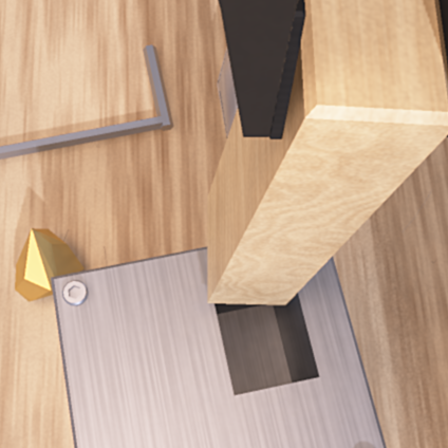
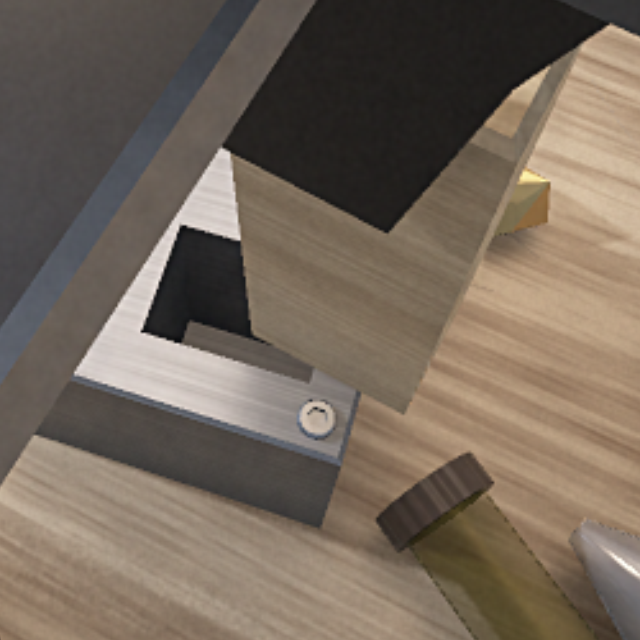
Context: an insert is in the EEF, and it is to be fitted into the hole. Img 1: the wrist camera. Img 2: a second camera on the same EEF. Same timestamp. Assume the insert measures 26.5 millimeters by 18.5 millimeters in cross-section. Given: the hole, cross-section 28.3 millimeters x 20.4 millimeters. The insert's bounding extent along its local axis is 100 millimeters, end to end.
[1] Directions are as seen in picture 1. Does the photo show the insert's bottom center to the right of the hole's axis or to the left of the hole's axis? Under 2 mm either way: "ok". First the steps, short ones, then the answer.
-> Bottom at (244, 251), hole at (262, 326)
Gap along the axis ≈ 2.5 mm
Pushed straight in, it lands at (244, 254)
Its miss has a component of 16.9 px to the left
Scale that way ≈ 4.13 px/mm
Offset = 16.9 / 4.13 = 4.1 mm
Final answer: Left
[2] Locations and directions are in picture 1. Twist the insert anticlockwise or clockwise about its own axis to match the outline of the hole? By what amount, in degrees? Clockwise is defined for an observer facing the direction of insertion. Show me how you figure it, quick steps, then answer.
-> Across its bottom, its midline runs from (212, 250) to (277, 252)
Matched to the hole, that would run from (212, 256) to (276, 245)
So it's rolled about 12° clockwise
Final answer: Anticlockwise, 12 degrees
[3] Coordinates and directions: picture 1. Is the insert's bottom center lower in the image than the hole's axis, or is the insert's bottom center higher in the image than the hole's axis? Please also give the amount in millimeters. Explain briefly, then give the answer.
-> Bottom at (244, 251), hole at (262, 326)
Gap along the axis ≈ 2.5 mm
Pushed straight in, it lands at (244, 254)
Its miss has a component of 72.1 px toward the top of the picture
Scale that way ≈ 4.06 px/mm
Offset = 72.1 / 4.06 = 17.8 mm
Final answer: Higher, 17.8 mm
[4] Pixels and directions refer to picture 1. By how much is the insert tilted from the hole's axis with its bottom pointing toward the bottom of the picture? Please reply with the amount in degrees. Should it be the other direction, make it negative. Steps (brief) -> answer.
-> Bottom at (244, 251)
50 mm back along its center line: (289, 173)
If it were straight, that would be at (261, 173)
The difference has a component of 0.9 px toward the top of the picture
At about 5.06 px/mm, that's 0.9 / 5.06 = 0.2 mm
Its upper end leans asin(0.2 / 50) = 0° that way
Final answer: 0
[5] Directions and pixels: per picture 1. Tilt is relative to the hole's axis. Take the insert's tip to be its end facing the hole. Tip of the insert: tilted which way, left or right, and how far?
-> 6° to the left
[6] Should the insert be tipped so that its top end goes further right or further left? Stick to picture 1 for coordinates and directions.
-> left
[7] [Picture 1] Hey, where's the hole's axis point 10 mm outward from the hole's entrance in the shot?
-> (266, 317)
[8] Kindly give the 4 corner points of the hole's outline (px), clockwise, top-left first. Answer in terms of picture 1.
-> (208, 277), (289, 261), (319, 377), (234, 395)
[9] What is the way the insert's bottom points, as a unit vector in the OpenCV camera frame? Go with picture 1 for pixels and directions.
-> [-0.11, 0.37, 0.92]
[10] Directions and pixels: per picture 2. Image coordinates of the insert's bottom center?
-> (353, 325)
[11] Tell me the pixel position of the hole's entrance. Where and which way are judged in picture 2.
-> (242, 301)
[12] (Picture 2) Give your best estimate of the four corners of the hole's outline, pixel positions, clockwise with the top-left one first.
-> (180, 224), (343, 270), (309, 383), (140, 332)
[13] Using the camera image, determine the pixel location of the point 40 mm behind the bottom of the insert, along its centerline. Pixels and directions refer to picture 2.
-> (368, 241)
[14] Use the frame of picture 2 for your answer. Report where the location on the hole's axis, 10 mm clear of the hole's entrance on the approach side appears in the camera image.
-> (243, 277)
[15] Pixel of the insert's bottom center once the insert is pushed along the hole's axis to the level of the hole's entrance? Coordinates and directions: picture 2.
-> (352, 331)
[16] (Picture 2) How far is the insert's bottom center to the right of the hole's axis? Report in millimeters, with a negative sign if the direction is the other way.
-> +18.1
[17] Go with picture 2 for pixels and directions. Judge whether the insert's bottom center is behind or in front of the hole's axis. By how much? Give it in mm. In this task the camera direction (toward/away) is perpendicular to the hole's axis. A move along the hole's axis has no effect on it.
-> In front, 2.4 mm
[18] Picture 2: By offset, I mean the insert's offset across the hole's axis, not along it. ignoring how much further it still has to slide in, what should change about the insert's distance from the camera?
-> make it farther
